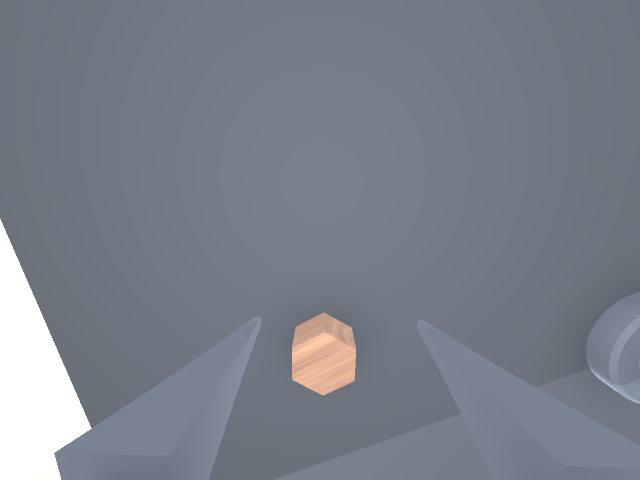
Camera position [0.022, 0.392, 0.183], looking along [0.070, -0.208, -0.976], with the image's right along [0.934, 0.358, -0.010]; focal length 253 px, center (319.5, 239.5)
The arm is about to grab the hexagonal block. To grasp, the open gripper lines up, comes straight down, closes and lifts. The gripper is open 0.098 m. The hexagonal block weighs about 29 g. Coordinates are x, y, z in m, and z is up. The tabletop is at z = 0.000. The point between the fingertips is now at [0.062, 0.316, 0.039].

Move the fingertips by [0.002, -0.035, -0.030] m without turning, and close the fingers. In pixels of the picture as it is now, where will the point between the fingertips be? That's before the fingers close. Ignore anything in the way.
[321, 340]

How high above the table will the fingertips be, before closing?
0.009 m

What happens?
It's held firmly, and lifts cleanly.
